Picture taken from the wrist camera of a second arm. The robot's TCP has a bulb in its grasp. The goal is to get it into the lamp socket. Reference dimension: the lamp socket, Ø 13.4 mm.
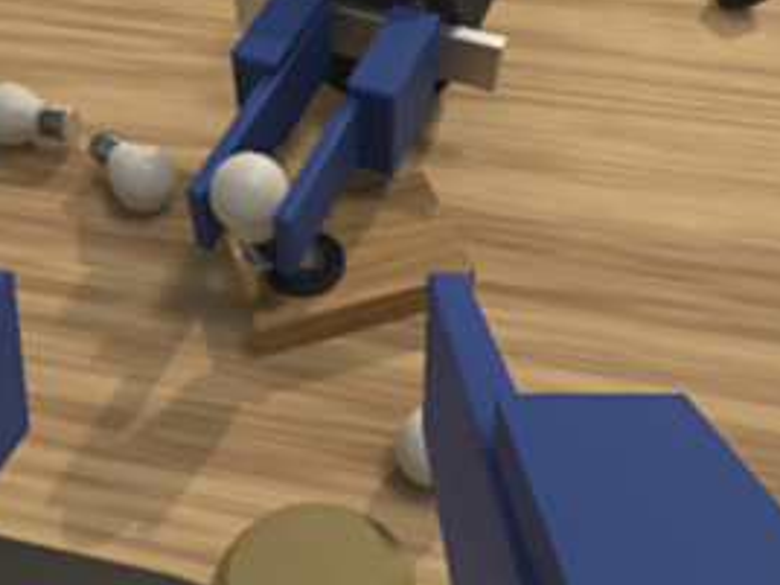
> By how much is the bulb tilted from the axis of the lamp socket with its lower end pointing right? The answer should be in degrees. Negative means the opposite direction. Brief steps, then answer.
Lower end at (264, 255)
30 mm back along its center line: (246, 181)
If it were straight, that would be at (252, 182)
The difference has a component of 5.7 px left
At about 3.69 px/mm, that's 5.7 / 3.69 = 1.5 mm
Its back end leans asin(1.5 / 30) = 3° that way, so its lower end points right
Final answer: 3
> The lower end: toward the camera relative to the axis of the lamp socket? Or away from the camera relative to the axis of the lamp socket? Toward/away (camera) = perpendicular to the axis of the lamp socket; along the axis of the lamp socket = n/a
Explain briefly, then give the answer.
Lower end at (264, 255), lamp socket at (303, 259)
Gap along the axis ≈ 7.8 mm
Pushed straight in, it lands at (267, 271)
Its miss has a component of 7.5 px toward the camera
Scale that way ≈ 2.49 px/mm
Offset = 7.5 / 2.49 = 3.0 mm
Final answer: toward
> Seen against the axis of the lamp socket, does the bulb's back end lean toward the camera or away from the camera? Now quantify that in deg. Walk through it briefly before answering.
Lower end at (264, 255)
30 mm back along its center line: (246, 181)
If it were straight, that would be at (252, 182)
The difference has a component of 2.3 px away from the camera
At about 2.59 px/mm, that's 2.3 / 2.59 = 0.9 mm
Its back end leans asin(0.9 / 30) = 2° that way, so its lower end points toward the camera
Final answer: 2° away
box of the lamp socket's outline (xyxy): [282, 242, 325, 276]
